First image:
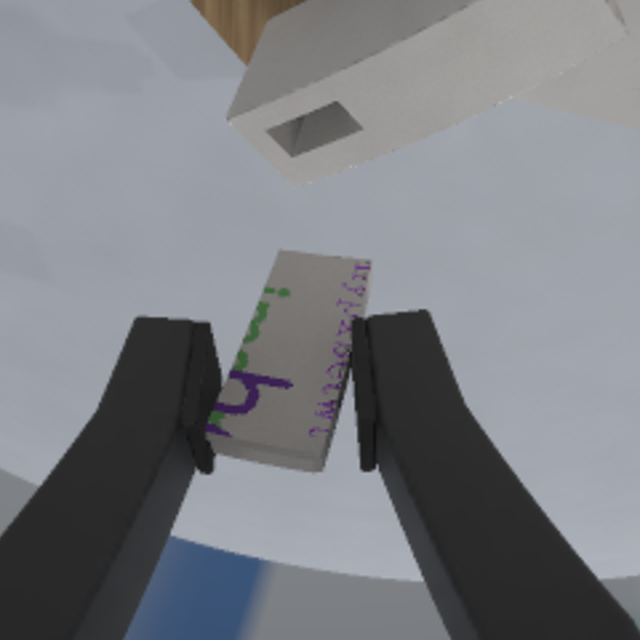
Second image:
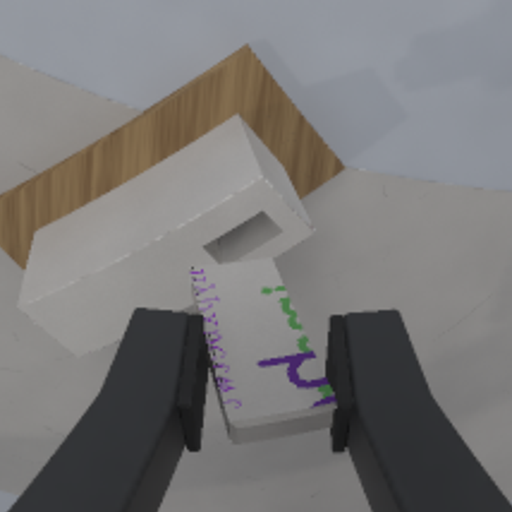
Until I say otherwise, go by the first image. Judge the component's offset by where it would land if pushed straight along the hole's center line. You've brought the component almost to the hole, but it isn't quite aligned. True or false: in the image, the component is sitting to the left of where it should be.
False
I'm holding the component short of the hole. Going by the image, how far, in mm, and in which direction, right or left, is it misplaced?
8.4 mm, right
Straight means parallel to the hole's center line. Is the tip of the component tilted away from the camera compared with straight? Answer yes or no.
yes
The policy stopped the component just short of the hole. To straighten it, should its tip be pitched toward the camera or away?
Its tip should be pitched toward the camera.
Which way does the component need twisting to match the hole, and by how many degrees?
Counterclockwise, 33°
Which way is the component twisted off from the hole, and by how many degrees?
Clockwise, 33°
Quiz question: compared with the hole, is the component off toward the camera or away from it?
Away from it
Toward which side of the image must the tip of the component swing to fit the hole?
Left
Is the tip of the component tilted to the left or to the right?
The tip is tilted to the right.
